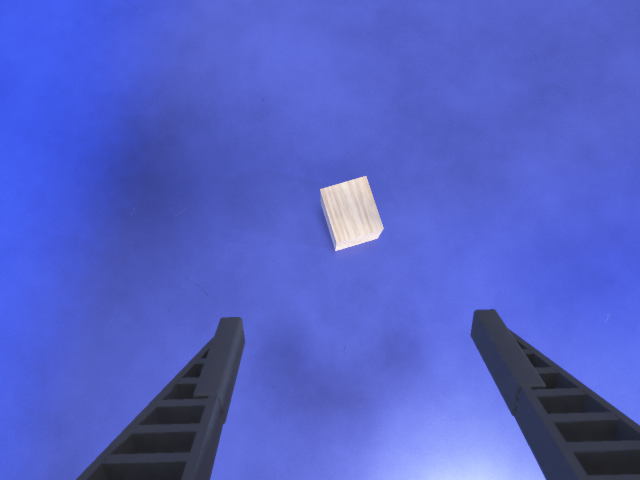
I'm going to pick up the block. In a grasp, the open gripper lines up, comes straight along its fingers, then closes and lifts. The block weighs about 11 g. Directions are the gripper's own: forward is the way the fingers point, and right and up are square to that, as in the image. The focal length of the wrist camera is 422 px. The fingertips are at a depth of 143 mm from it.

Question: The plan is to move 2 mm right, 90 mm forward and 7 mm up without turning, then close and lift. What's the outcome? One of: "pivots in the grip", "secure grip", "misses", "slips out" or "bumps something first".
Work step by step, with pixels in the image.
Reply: Open fingertips: (272, 214) and (419, 209)
Their height above the table: 11 mm
Way in: clear.
The fingers overlap it by 21 mm from their tips.
Width at the pads: 27 mm
Once gripped, the pads press on it head-on.
Weight: about 11 g
Center of mass: (350, 215)
The pads can hold that.
Answer: secure grip

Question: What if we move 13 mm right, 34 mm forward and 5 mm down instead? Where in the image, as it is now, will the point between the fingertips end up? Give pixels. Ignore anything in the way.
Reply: (382, 286)

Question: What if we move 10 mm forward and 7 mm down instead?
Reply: (355, 324)

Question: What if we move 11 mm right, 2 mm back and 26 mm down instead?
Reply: (387, 389)
